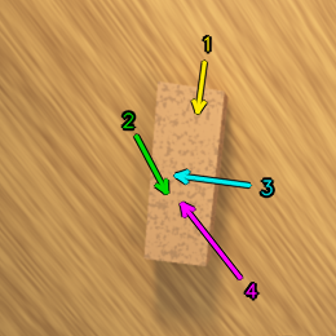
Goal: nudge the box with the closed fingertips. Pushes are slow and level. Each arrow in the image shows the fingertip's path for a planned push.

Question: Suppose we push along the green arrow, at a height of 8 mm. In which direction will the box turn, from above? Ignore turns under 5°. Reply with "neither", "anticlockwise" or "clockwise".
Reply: anticlockwise
